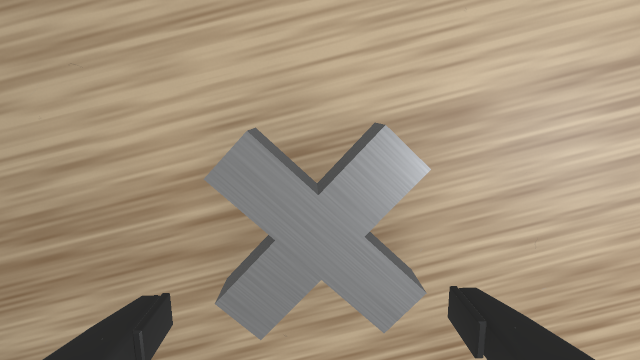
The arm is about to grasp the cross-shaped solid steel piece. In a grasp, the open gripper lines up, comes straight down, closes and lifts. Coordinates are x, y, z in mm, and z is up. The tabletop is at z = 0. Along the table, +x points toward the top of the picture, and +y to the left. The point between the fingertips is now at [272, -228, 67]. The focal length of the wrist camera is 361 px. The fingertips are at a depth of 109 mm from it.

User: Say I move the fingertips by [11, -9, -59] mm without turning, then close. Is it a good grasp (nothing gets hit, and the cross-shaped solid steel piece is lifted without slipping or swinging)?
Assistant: Yes.

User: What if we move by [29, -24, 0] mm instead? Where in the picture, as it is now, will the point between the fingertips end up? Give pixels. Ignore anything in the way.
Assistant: [394, 212]

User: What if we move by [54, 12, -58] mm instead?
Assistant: [281, 117]

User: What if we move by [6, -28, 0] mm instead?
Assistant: [404, 285]

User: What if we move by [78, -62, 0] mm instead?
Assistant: [546, 29]

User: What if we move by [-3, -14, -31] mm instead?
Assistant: [346, 269]

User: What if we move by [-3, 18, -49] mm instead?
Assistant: [269, 250]
